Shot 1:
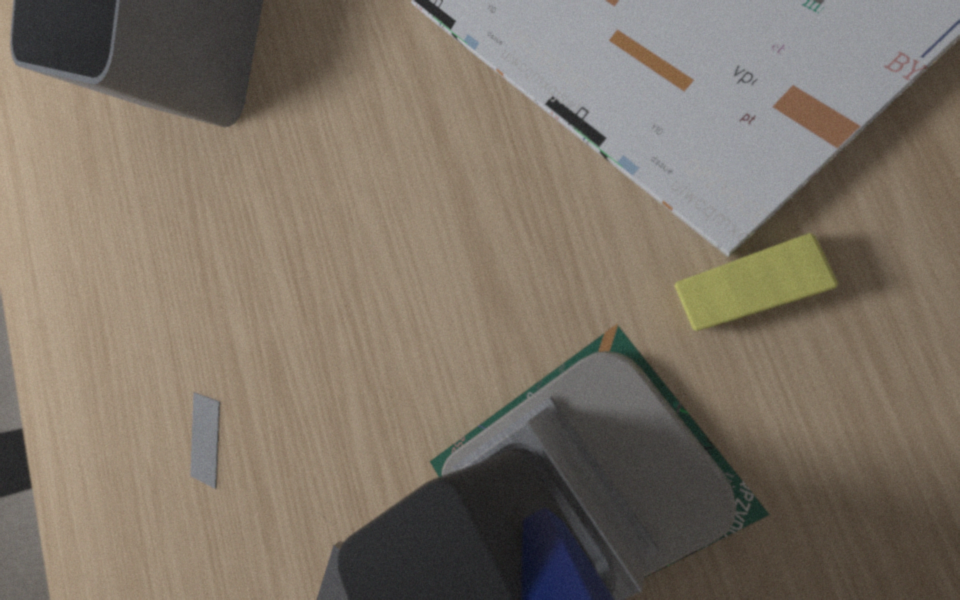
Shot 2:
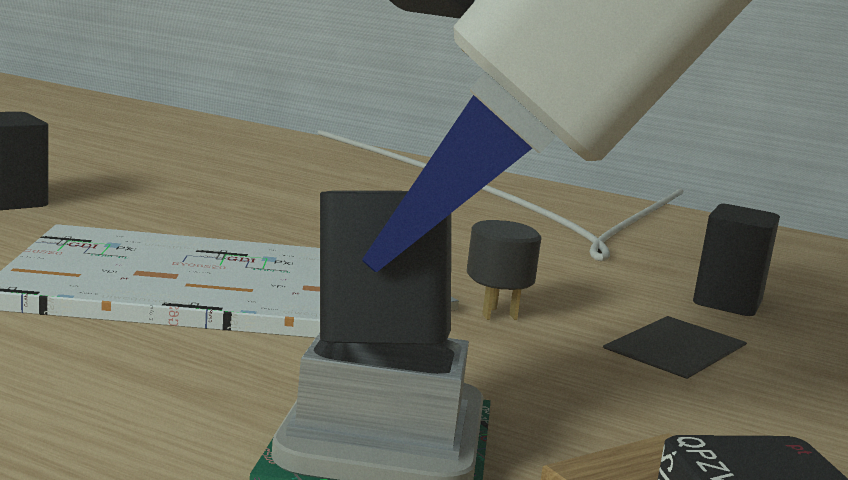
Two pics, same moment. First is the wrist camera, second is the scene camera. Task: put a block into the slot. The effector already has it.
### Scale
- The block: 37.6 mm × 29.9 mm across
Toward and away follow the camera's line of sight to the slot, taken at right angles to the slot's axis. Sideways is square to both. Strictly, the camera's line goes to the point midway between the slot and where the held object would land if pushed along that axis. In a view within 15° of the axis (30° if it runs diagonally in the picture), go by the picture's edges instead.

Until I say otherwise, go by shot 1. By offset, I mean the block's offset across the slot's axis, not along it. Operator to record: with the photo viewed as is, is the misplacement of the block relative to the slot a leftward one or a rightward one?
Leftward
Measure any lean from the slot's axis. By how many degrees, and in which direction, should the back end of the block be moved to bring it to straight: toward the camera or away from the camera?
9°, away from the camera
